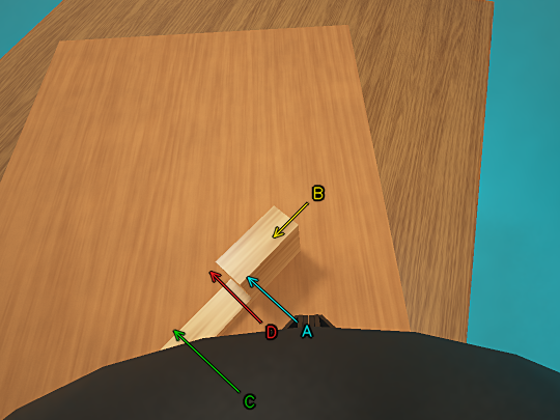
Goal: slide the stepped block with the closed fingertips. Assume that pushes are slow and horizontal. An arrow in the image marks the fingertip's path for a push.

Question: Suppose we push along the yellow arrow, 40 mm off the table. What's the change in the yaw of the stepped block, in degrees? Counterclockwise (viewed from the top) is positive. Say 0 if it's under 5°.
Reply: 0
